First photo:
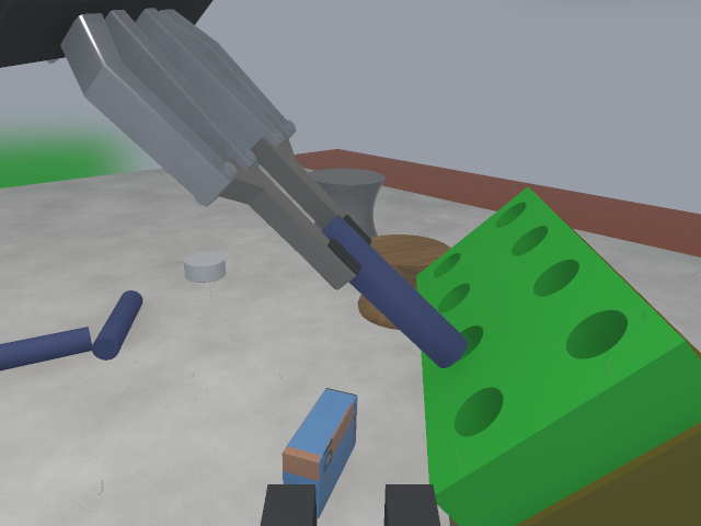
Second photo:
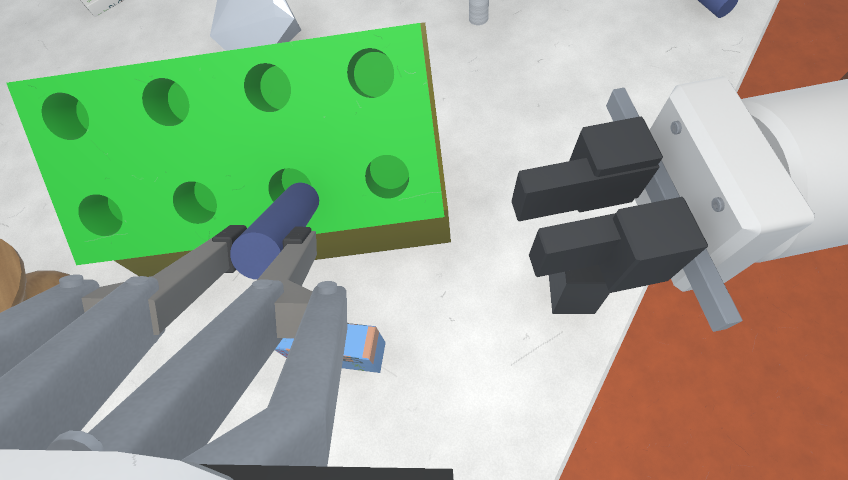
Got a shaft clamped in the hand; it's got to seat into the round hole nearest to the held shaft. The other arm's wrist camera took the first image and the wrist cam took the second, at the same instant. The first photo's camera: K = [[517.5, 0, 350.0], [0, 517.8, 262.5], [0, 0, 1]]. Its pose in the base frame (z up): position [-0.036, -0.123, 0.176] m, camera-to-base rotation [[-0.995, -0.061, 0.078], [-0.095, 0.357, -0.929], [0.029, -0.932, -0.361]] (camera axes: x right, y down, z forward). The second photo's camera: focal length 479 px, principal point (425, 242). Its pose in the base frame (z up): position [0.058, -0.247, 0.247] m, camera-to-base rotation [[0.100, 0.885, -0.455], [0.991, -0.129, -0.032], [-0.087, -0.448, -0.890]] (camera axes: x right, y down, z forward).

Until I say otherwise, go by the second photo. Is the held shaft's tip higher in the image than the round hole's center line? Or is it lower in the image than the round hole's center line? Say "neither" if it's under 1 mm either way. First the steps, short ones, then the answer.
Tip at (301, 199), round hole at (290, 190)
Gap along the axis ≈ 2.1 mm
Pushed straight in, it lands at (302, 198)
Its miss has a component of 8.7 px toward the bottom of the picture
Scale that way ≈ 2.19 px/mm
Offset = 8.7 / 2.19 = 4.0 mm
Answer: lower
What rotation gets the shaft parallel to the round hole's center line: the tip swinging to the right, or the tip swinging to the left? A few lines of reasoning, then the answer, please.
Tip at (301, 199)
50 mm back along its center line: (273, 235)
If it were straight, that would be at (267, 231)
The difference has a component of 5.1 px to the right
At about 2.87 px/mm, that's 5.1 / 2.87 = 1.8 mm
Its tail end leans asin(1.8 / 50) = 2° that way, so its tip points to the left
Answer: right
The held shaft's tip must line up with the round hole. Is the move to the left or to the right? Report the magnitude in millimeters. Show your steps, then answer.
Tip at (301, 199), round hole at (290, 190)
Gap along the axis ≈ 2.1 mm
Pushed straight in, it lands at (302, 198)
Its miss has a component of 11.6 px to the right
Scale that way ≈ 2.22 px/mm
Offset = 11.6 / 2.22 = 5.2 mm
Answer: 5.2 mm left
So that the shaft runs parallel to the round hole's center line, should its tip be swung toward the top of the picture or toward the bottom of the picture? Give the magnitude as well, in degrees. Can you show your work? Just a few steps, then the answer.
Tip at (301, 199)
50 mm back along its center line: (273, 235)
If it were straight, that would be at (267, 231)
The difference has a component of 3.5 px toward the bottom of the picture
At about 2.75 px/mm, that's 3.5 / 2.75 = 1.3 mm
Its tail end leans asin(1.3 / 50) = 1° that way, so its tip points toward the top of the picture
Answer: 1 degree down
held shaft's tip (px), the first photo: (452, 352)
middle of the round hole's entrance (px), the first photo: (463, 343)
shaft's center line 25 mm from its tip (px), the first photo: (409, 311)
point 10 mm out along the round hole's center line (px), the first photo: (447, 326)
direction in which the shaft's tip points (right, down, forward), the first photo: [0.71, 0.67, 0.22]
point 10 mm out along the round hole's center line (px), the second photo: (284, 194)
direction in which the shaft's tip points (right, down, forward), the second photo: [-0.05, -0.33, 0.94]
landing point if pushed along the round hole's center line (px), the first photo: (455, 356)
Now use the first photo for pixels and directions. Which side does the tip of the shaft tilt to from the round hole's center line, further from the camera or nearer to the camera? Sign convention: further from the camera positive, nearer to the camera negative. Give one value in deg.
1
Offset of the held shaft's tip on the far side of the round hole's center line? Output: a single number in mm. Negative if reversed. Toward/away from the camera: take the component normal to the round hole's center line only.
-3.2
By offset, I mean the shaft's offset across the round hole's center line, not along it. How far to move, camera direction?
3.2 mm away from the camera.
